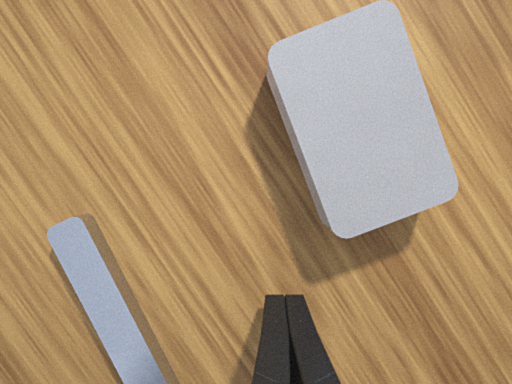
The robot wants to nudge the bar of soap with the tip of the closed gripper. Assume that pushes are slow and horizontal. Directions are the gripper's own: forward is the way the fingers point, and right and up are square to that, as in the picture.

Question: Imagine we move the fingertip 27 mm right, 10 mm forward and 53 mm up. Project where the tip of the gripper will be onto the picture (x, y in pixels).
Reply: (348, 194)

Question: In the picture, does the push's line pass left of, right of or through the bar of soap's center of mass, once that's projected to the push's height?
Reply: Right of it

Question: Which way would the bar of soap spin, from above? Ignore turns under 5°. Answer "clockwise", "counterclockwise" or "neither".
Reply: counterclockwise

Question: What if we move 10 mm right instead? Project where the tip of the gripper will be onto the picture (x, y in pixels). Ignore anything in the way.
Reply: (307, 318)
